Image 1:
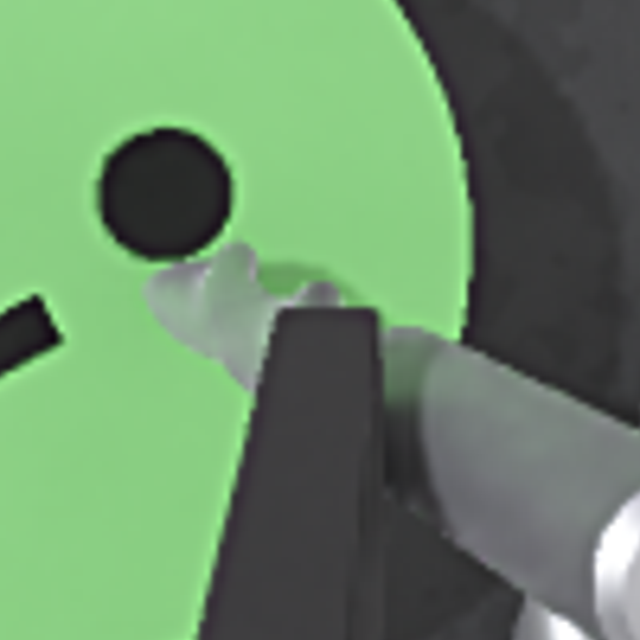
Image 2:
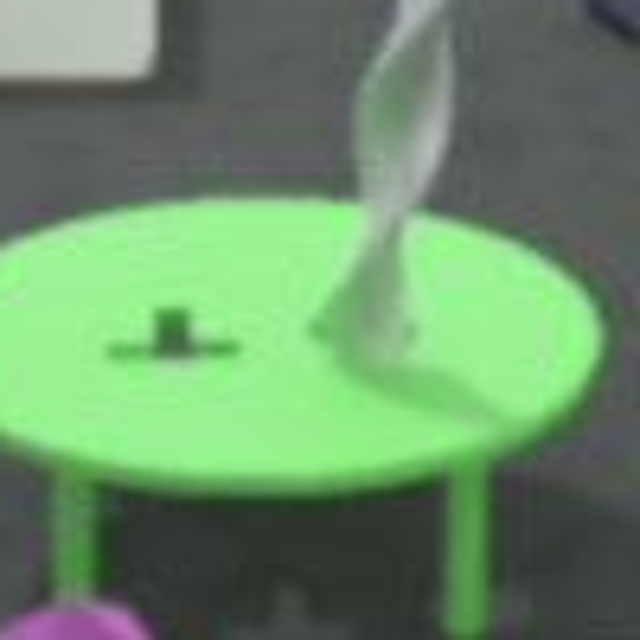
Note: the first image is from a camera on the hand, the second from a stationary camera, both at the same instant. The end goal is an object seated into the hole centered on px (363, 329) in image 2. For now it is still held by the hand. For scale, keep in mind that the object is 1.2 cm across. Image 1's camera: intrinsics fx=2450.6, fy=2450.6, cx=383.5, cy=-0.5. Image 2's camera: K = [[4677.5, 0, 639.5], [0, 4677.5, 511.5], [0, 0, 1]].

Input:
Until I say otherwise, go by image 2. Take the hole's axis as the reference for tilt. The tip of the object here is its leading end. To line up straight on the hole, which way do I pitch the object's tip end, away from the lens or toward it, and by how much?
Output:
Toward the lens, 3°
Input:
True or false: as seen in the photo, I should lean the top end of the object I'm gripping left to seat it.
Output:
True
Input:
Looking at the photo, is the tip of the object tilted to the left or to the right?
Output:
To the left.
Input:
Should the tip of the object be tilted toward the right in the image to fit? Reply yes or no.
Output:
yes
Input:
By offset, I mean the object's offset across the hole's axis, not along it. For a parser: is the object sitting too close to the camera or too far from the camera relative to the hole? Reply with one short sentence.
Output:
It is too close to the camera.
